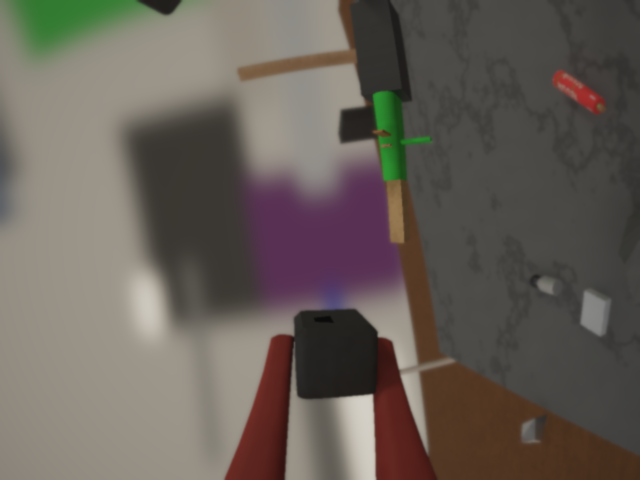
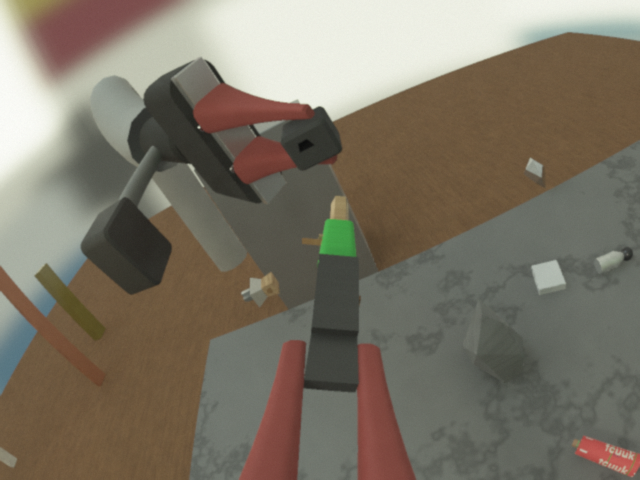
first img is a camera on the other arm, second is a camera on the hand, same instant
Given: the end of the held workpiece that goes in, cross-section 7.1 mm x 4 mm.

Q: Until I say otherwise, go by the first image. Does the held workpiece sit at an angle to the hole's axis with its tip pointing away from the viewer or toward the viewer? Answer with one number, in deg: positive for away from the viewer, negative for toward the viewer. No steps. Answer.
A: 6
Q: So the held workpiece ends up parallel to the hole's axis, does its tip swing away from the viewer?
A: no
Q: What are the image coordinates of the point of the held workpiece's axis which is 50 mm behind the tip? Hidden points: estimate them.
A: (382, 58)
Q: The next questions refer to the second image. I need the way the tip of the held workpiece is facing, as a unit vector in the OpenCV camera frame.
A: [0.08, -0.65, 0.76]
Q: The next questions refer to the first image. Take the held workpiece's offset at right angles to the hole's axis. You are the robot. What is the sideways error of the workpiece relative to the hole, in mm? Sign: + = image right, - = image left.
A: +19.5 mm
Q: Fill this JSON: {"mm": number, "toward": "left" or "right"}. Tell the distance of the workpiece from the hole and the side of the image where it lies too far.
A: {"mm": 19.5, "toward": "right"}
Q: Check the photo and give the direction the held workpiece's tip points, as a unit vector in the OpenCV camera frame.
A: [0.08, 0.99, 0.08]
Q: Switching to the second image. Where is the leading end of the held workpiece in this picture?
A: (340, 200)
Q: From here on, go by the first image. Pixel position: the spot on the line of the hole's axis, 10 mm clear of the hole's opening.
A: (322, 279)
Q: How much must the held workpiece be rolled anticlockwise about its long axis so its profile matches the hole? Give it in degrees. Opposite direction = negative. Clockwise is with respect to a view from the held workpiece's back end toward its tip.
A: 33
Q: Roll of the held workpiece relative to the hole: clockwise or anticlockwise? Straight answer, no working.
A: clockwise
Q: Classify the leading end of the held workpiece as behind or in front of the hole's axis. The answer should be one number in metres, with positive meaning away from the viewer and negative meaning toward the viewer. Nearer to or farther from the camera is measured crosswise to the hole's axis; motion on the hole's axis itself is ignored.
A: 0.0090
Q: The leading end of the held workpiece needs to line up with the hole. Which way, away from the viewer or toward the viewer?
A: toward
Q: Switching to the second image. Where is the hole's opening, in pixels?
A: (304, 145)
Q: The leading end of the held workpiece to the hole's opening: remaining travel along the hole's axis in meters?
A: 0.0186 m
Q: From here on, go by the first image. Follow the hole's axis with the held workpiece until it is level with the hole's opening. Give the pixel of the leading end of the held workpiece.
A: (399, 311)
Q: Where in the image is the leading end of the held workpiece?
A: (399, 241)
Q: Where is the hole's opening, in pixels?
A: (323, 319)
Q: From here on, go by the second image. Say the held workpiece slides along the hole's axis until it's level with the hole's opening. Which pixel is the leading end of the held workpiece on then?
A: (336, 176)
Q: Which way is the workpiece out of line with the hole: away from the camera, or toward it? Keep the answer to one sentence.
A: It is out of line away from the camera.
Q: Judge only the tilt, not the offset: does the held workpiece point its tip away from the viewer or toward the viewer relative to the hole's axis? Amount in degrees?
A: away, 1°
